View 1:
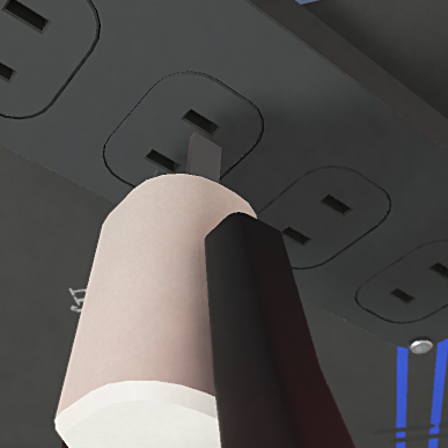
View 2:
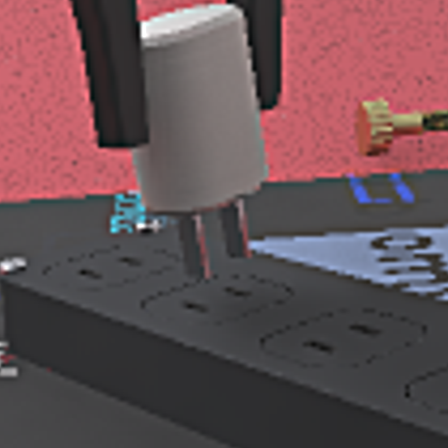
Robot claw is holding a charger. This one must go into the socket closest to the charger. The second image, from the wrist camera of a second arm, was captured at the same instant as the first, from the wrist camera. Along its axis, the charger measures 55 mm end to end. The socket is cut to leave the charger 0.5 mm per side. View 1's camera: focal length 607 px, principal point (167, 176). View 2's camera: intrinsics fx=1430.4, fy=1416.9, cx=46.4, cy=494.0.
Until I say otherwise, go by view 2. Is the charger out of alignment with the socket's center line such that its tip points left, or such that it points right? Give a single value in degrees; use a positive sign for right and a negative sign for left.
7
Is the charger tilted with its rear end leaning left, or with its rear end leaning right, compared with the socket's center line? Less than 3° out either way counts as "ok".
Left
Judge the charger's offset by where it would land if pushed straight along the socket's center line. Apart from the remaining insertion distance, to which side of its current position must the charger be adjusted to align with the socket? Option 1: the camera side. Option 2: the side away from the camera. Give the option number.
1
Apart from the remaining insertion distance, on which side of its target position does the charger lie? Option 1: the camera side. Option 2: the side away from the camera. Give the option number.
2
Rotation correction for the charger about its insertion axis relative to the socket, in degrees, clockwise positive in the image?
+3
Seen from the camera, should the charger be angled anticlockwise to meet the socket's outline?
No
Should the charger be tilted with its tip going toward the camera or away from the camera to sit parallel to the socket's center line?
Toward
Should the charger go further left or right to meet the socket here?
left
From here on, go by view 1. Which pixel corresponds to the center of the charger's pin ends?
(186, 159)
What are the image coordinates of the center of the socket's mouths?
(182, 143)
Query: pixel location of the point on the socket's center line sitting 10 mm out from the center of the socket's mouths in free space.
(183, 175)
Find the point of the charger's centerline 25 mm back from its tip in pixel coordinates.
(173, 262)
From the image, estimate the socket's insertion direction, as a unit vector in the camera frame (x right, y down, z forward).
[-0.01, -0.66, 0.75]
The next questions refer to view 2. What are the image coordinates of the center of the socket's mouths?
(216, 299)
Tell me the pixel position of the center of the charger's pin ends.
(219, 267)
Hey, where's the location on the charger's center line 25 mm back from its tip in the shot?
(199, 159)
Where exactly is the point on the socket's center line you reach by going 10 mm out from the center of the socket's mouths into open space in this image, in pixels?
(214, 256)
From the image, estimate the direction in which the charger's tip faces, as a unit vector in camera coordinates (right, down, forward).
[0.22, 0.87, 0.44]
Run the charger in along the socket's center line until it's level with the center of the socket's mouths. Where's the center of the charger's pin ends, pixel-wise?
(220, 297)
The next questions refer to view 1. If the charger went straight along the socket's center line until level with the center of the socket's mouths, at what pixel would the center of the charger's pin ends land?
(185, 137)
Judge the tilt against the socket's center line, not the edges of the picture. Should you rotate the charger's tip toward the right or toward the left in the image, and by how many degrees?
Toward the left, 7°
